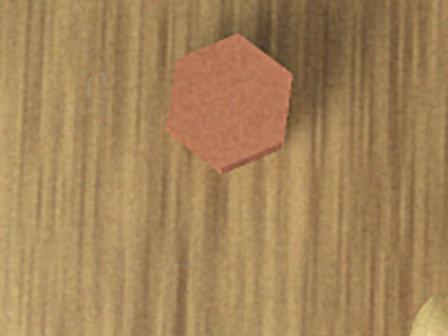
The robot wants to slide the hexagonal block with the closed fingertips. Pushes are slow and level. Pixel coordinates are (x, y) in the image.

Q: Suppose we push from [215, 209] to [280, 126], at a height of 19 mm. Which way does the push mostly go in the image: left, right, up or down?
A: up

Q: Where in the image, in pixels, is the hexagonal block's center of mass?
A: [229, 106]

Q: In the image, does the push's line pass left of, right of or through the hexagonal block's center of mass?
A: Right of it

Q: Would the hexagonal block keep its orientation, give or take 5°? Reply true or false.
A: false
